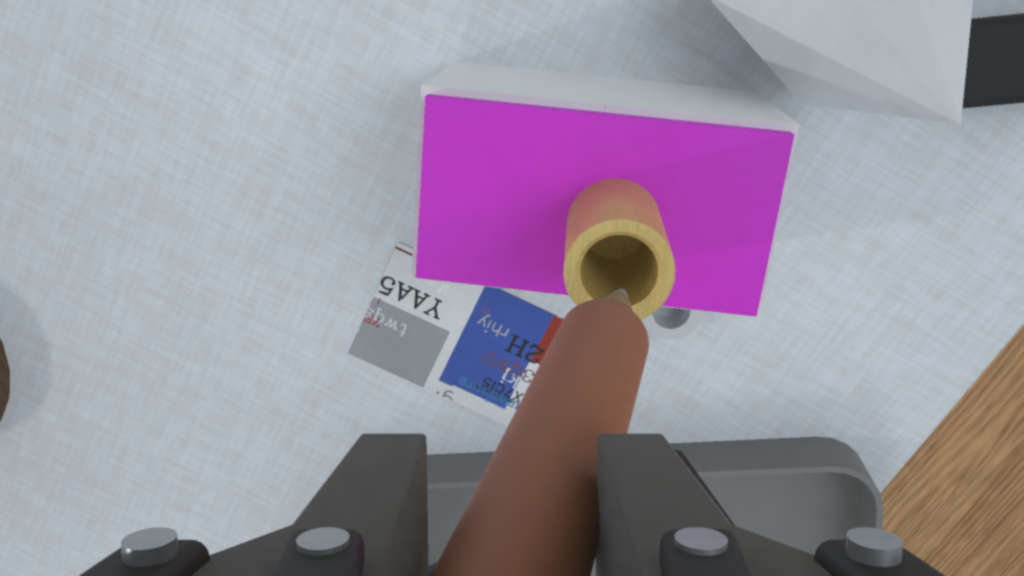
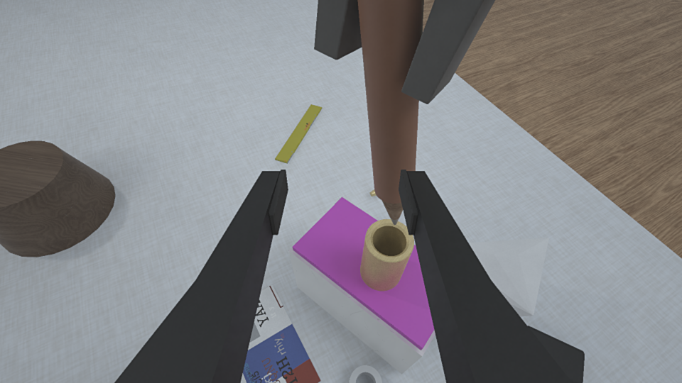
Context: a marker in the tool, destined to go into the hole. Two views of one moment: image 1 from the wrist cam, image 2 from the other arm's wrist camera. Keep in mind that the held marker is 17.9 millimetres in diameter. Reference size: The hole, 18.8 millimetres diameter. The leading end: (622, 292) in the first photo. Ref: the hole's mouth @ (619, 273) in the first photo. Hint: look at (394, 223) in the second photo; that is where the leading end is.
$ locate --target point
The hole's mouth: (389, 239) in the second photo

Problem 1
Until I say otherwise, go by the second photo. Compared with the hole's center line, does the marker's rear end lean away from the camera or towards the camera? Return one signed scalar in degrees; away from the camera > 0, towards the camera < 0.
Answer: +2
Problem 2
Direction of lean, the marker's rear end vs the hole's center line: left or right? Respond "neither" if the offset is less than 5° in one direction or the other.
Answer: left
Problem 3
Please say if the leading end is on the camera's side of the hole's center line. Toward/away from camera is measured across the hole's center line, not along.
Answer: no
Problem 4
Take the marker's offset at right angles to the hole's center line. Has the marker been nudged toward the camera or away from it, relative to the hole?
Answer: Away from it
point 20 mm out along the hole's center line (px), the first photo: (622, 303)
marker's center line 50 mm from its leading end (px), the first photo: (582, 395)
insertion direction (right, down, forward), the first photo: [0.08, -0.35, 0.94]
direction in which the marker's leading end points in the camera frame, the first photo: [0.25, -0.35, 0.90]
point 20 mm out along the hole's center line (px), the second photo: (395, 220)
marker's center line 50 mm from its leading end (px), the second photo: (393, 150)
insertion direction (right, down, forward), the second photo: [-0.02, 0.59, 0.81]
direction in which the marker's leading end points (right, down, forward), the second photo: [0.13, 0.65, 0.75]
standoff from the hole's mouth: 15.5 mm
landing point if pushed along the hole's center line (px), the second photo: (390, 238)
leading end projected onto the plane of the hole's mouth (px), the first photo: (619, 269)
